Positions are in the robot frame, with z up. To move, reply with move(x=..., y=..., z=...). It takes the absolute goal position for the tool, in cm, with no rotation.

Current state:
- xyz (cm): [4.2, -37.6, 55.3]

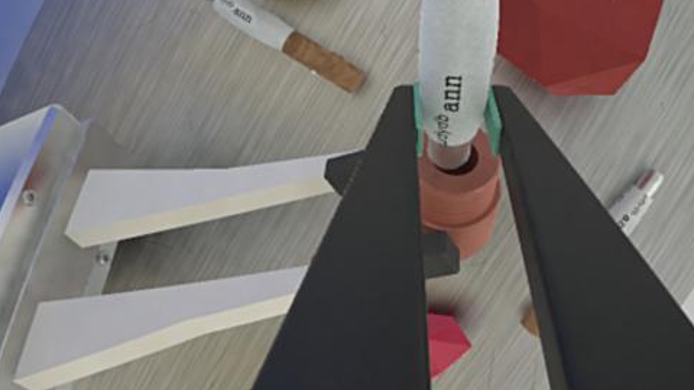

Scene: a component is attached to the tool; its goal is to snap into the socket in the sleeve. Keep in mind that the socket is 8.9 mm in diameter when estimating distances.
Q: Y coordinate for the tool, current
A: -37.6
